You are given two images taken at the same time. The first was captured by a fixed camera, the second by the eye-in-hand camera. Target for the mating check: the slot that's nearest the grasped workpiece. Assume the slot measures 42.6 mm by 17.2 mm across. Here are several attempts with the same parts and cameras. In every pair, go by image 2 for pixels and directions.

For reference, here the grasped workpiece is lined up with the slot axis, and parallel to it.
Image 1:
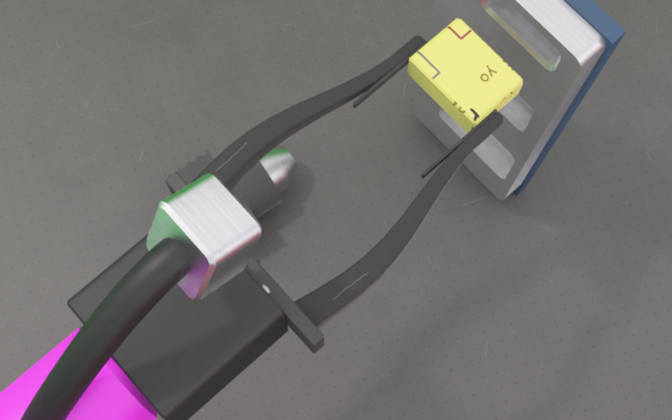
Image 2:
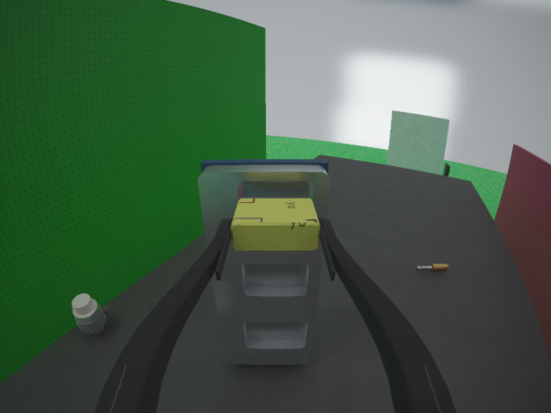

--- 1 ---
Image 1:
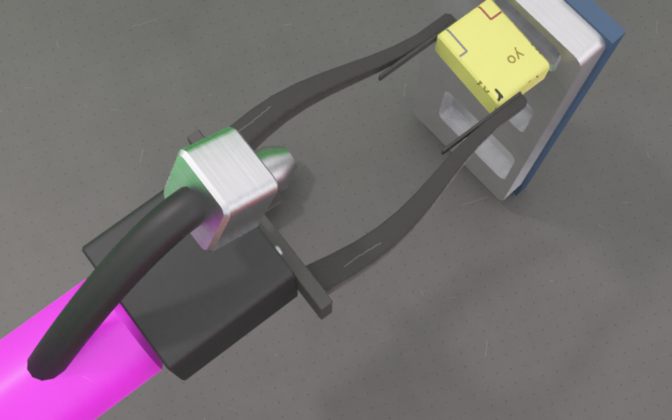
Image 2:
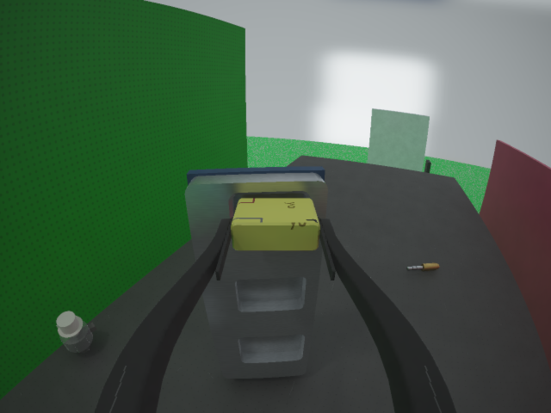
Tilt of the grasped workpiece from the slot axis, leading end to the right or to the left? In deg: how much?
4° right
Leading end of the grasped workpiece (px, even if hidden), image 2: (275, 210)

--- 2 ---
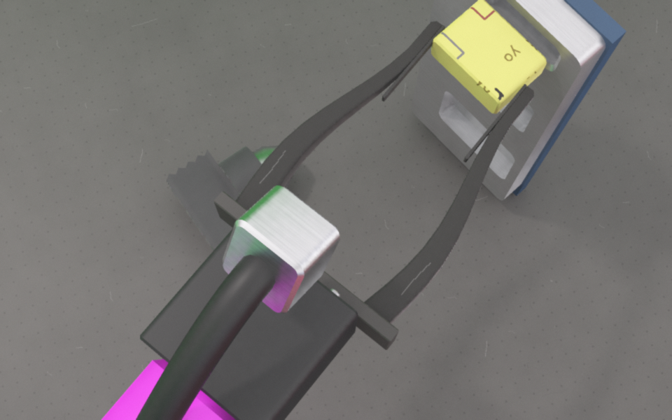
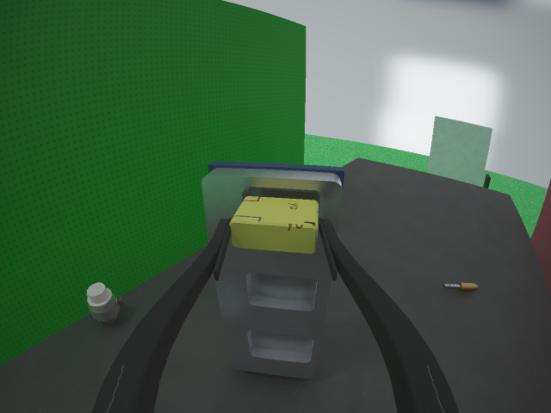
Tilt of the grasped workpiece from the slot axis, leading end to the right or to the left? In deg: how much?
1° left
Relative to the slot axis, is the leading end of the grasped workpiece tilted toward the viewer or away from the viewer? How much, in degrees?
0°
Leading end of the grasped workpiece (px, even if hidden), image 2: (280, 210)
